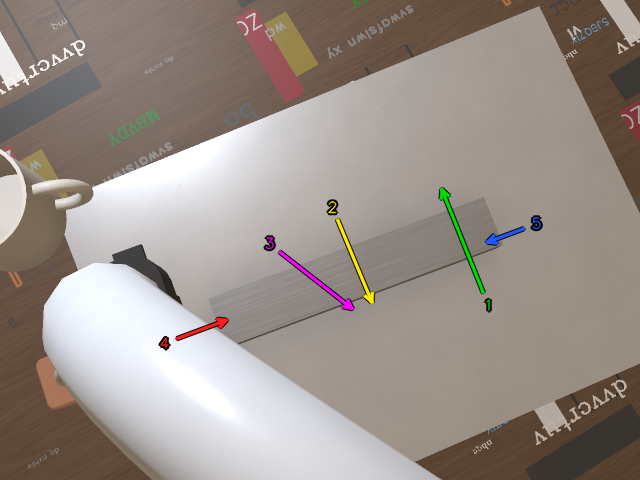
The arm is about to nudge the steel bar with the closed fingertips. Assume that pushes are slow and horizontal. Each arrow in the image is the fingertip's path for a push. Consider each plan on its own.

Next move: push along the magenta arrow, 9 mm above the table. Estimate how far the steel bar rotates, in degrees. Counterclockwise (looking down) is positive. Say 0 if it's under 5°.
26

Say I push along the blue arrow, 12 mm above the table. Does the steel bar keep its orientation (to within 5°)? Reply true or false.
true

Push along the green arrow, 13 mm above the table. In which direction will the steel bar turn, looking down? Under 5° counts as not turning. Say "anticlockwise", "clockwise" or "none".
anticlockwise
